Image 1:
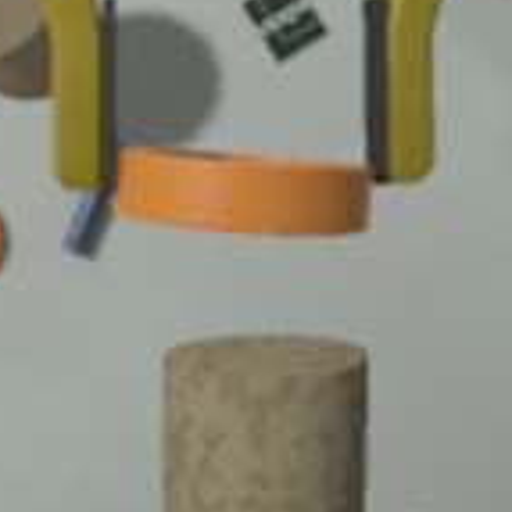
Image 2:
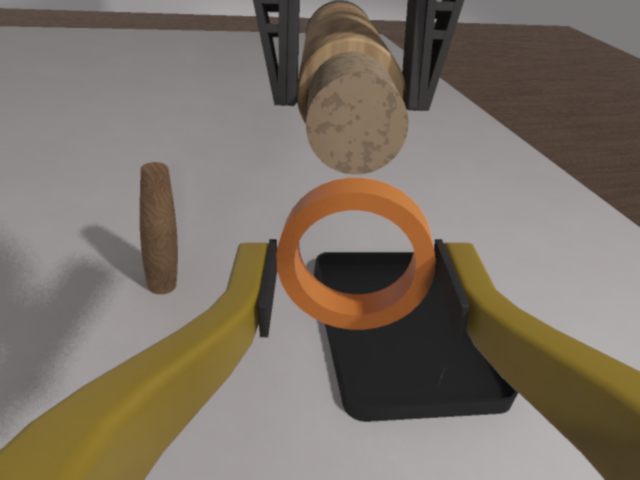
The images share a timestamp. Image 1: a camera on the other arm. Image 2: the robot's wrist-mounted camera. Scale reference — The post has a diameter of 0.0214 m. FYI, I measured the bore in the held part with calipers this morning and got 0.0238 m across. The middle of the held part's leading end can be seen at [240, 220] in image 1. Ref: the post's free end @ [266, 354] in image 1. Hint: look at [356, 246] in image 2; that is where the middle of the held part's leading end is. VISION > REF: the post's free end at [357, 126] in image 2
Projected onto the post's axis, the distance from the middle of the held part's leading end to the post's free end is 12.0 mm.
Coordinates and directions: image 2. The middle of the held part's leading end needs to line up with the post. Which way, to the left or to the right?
Right

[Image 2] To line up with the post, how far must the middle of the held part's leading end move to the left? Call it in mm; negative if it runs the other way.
-3.8

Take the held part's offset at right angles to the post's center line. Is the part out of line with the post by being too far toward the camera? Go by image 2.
No

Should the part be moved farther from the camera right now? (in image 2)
No

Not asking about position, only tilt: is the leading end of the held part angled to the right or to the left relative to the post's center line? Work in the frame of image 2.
Right

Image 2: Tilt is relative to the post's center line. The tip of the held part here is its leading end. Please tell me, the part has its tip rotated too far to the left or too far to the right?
Too far to the right.
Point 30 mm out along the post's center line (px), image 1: [266, 71]
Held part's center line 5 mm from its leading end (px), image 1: [243, 180]
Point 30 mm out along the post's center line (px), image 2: [367, 180]
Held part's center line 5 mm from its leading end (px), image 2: [355, 258]
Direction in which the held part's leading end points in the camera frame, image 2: [0.09, -0.47, 0.88]
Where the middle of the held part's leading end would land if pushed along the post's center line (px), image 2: [353, 221]
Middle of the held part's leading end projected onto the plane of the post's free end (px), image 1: [239, 316]

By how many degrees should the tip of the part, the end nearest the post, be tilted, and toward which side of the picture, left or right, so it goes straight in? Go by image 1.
5.2° to the right

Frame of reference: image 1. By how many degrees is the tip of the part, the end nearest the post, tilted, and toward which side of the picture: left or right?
5.2° to the left
